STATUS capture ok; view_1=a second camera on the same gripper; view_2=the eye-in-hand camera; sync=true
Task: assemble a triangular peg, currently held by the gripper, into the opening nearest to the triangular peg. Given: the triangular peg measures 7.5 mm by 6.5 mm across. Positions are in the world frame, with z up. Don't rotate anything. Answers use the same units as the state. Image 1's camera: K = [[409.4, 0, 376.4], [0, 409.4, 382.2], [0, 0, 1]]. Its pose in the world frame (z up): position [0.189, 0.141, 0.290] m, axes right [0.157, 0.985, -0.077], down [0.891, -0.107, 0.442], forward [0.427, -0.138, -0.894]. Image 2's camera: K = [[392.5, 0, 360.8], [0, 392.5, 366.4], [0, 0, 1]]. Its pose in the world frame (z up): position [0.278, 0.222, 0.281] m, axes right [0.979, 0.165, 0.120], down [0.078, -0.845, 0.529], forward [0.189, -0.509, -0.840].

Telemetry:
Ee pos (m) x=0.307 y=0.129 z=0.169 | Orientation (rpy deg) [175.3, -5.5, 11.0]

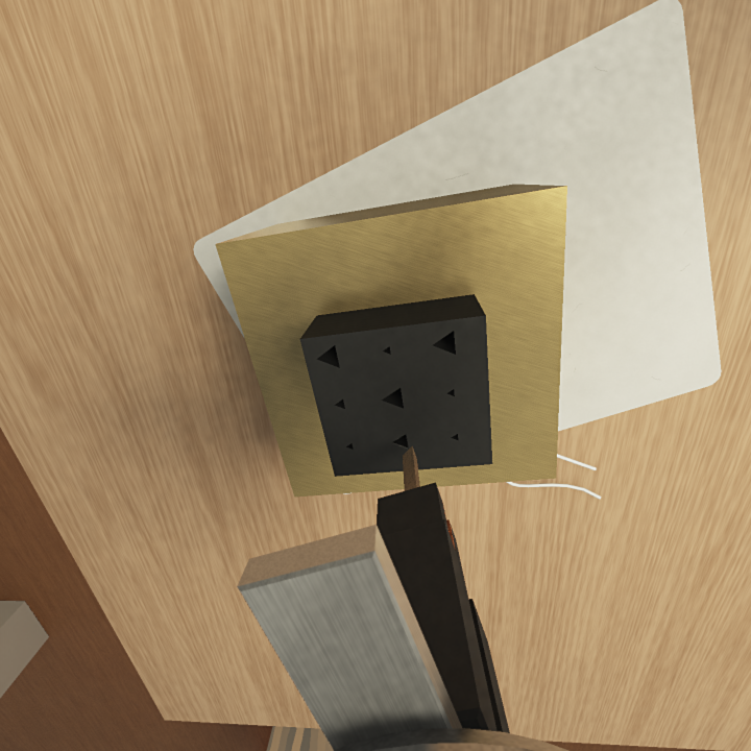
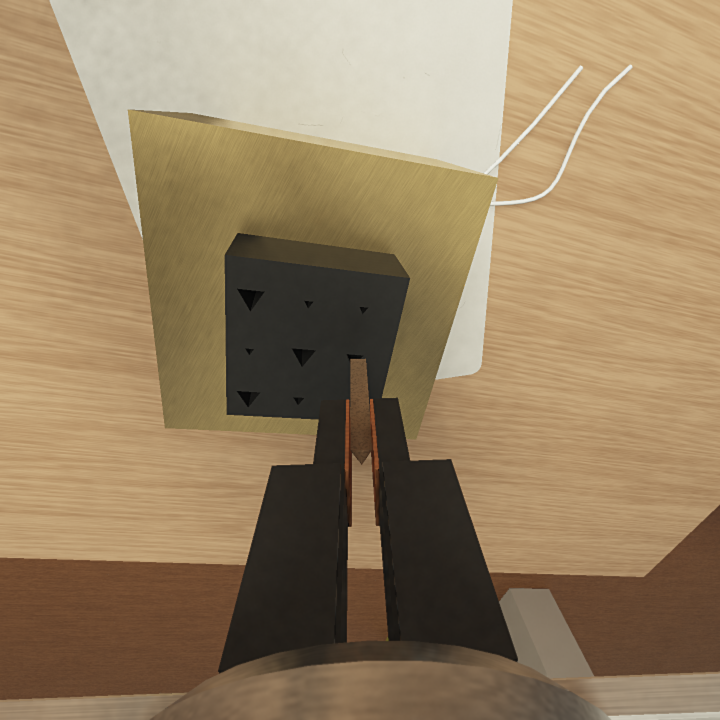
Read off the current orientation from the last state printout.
[175.3, -5.5, 11.0]
